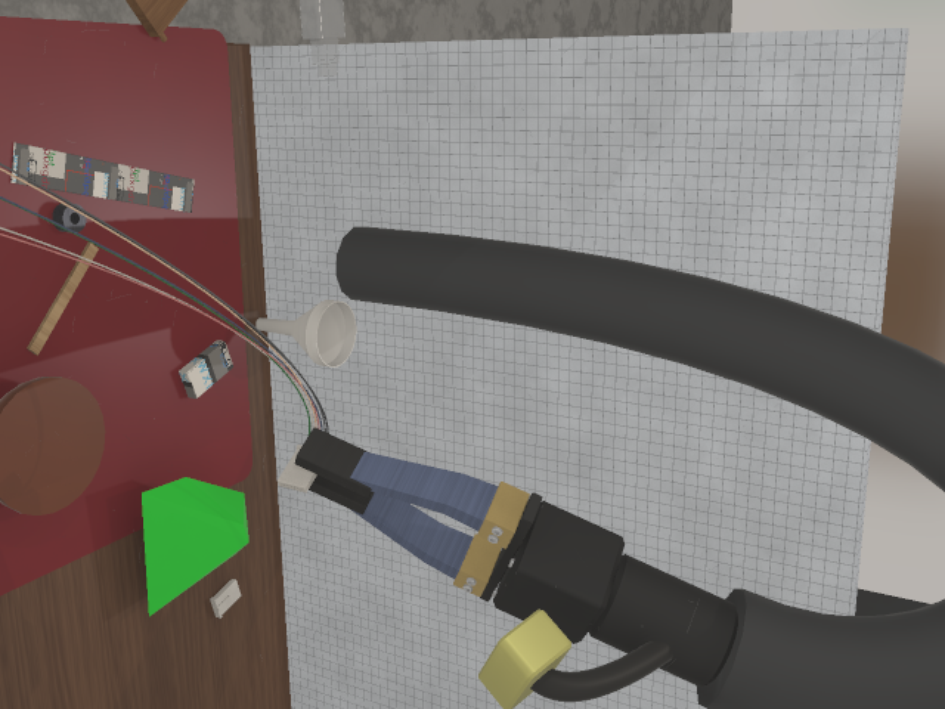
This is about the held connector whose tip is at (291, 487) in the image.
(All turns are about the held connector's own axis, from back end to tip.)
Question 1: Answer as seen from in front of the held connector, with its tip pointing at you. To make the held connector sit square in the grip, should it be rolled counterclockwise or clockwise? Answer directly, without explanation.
Clockwise
